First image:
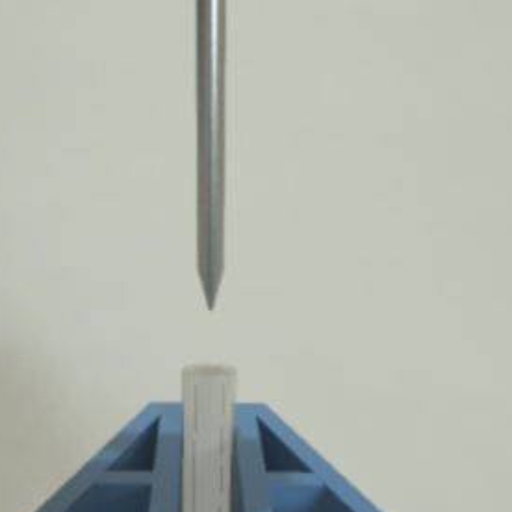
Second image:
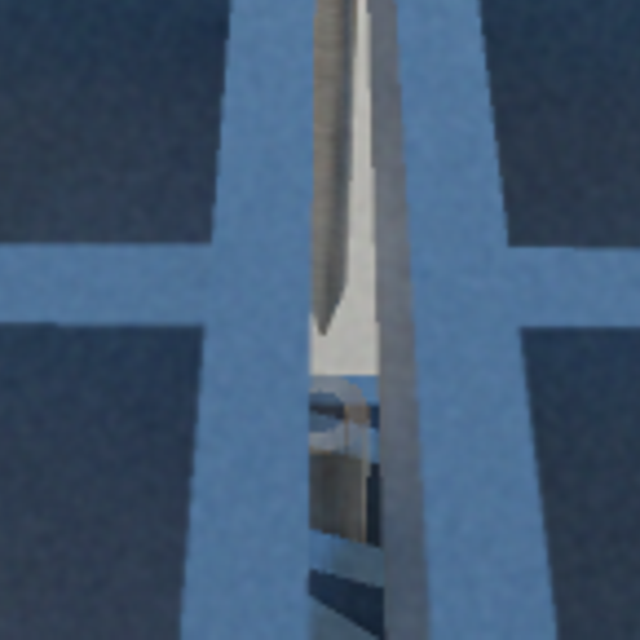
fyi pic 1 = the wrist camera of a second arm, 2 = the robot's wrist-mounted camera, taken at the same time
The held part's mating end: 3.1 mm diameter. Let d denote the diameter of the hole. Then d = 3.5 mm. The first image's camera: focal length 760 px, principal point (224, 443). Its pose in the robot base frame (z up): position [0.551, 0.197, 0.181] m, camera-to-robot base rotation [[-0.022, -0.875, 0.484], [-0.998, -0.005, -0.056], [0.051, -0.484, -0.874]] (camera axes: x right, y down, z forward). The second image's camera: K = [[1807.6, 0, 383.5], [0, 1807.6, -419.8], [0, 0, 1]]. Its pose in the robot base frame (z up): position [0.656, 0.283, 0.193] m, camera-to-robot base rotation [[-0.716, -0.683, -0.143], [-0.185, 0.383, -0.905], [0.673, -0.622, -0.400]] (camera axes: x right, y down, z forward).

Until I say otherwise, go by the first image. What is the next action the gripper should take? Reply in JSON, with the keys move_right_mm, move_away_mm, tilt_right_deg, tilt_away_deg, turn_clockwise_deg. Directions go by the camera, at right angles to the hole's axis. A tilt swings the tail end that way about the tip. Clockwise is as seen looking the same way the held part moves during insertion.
{"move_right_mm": 0.0, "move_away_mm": 0.1, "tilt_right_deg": 1, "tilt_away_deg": 1, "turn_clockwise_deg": 0}
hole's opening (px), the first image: (209, 369)
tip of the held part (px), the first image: (210, 310)
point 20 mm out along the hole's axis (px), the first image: (212, 194)
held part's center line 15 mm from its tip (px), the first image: (210, 174)
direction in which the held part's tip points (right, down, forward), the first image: [-0.01, 0.94, 0.34]
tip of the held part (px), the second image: (322, 333)
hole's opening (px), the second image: (320, 411)
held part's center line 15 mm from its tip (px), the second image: (327, 157)
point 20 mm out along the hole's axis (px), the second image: (321, 180)
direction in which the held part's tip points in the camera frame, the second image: [-0.04, 0.91, 0.41]
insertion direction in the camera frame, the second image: [-0.02, 0.92, 0.39]
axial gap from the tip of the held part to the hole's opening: 7 mm
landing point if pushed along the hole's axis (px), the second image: (322, 412)
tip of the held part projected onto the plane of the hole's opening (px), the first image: (209, 369)
